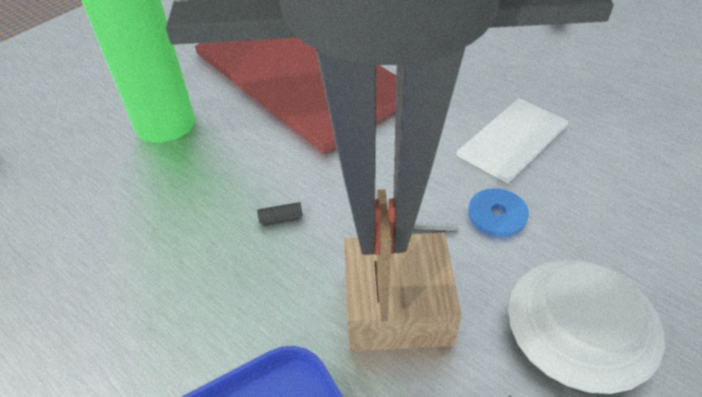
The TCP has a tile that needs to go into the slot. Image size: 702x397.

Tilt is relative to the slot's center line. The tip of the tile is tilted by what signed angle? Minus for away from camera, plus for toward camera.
-3°
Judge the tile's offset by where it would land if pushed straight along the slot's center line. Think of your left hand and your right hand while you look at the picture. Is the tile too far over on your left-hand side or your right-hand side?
It's too far over on the right-hand side.
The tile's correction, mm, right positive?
-1.1 mm
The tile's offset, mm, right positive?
1.1 mm
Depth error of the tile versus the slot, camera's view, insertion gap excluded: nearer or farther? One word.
nearer
